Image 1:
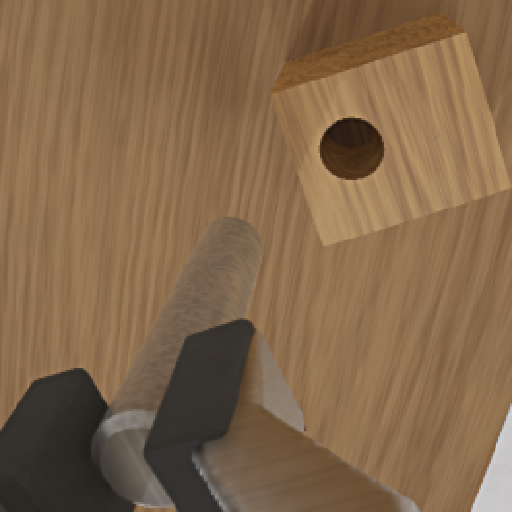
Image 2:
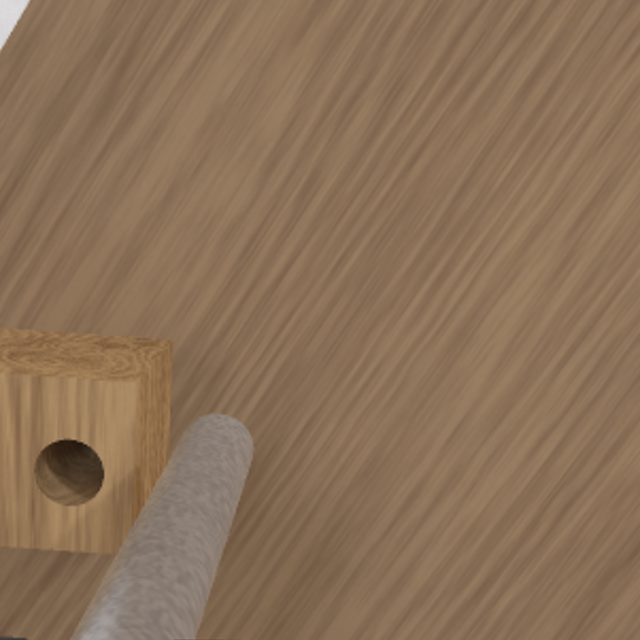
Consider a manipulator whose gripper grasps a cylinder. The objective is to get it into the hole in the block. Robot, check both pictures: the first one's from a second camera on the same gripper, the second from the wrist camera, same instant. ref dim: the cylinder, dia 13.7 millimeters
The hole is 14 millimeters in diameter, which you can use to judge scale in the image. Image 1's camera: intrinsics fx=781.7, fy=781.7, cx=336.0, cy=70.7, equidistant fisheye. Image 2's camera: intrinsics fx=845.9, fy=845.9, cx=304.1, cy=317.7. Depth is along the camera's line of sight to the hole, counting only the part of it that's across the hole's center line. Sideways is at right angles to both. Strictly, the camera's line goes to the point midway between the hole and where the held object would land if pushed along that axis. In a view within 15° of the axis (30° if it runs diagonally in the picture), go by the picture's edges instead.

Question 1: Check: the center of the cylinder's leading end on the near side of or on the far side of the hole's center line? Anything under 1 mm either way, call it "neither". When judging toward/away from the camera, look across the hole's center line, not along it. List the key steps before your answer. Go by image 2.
Image 2: tip at (218,445), hole at (69,473)
Image 1: tip at (231,246), hole at (351,149)
Let g be the gap along the axis, d the offset away from image 2's camera, and s the offset to the right in image 2
s ≈ 22.1 mm
In image 2 it looks -20.6 mm out along the axis: 0.43 g + 0.89 d - 0.13 s = -20.6
In image 1 it looks 20.0 mm out along the axis: 0.26 g - 0.95 d - 0.19 s = 20.0
Solving: g = 7.3 mm, d = -23.5 mm
Final answer: near side

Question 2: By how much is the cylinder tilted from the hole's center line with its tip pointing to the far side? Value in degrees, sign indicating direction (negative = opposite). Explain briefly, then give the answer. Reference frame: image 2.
If it were straight, the cylinder would be seen about 19° from end-on
It's seen about 24° from end-on
Its back end leans 24 - 19 = 5° to the far side, so its tip points to the near side
Final answer: -5

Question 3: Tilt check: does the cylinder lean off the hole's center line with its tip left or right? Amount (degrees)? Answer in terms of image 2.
right, 1°
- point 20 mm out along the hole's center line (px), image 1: (352,177)
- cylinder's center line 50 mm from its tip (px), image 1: (194,341)
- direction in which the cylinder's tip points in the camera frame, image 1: [-0.01, -0.08, 1.00]
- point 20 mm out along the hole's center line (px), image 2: (37,511)
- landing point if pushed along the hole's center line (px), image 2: (223,432)
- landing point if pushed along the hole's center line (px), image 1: (236,233)
